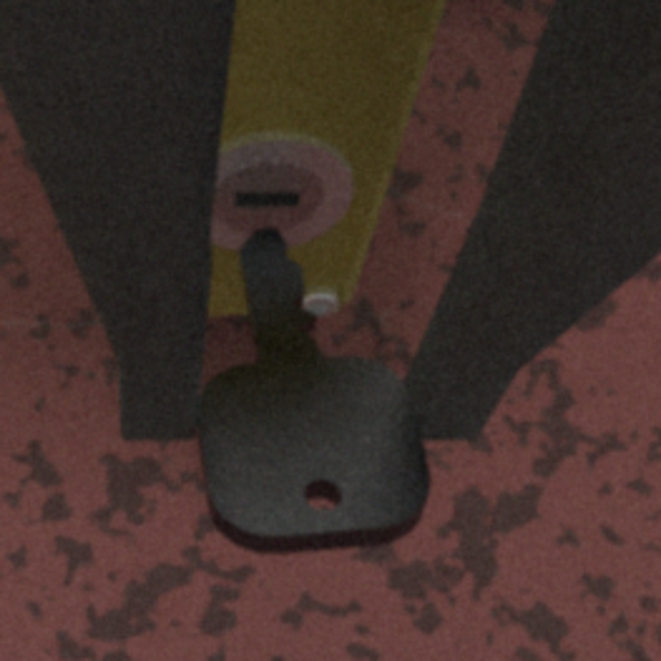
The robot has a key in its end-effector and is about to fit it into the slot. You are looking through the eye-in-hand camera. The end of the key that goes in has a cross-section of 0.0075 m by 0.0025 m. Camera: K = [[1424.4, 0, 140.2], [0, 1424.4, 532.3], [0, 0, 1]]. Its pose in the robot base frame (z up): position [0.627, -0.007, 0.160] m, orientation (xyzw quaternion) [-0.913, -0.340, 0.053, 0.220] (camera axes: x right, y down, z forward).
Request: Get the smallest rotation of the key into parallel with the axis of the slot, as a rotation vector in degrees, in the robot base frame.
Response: [6, 6, -2]
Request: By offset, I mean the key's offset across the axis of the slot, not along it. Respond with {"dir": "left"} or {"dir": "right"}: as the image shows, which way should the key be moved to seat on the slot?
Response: {"dir": "right"}
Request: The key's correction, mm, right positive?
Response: 0.6 mm
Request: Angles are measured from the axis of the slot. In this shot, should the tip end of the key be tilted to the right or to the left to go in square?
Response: It should be tilted to the right.
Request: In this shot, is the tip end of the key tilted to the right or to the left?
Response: It's tilted to the left.
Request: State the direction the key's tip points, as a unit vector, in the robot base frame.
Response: [-0.70, 0.70, -0.15]
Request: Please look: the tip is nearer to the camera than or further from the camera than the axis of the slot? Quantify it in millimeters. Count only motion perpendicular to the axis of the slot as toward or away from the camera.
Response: 3.5 mm further
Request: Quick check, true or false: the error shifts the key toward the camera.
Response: False
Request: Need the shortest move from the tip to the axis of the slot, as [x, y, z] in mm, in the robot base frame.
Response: [-0.1, -0.1, 3.5]
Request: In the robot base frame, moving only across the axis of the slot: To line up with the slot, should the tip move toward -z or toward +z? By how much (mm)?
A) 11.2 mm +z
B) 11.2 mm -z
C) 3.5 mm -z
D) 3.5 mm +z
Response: D
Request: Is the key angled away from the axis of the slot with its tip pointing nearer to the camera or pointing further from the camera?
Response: further
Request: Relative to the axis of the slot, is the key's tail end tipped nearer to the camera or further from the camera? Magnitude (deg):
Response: 8.1° nearer
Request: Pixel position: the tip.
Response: [266, 235]
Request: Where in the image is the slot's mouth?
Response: [267, 199]
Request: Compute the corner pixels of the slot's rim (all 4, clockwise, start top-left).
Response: [236, 191], [301, 191], [297, 206], [233, 206]
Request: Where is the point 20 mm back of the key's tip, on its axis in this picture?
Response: [291, 358]
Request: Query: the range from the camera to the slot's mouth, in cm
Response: 17.7 cm
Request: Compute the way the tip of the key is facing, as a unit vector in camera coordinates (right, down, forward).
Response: [-0.09, -0.82, 0.56]
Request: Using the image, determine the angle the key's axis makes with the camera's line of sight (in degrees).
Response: 44.9
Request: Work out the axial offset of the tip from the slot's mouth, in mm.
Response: 2.7
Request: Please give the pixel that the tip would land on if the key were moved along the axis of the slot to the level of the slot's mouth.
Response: [264, 217]
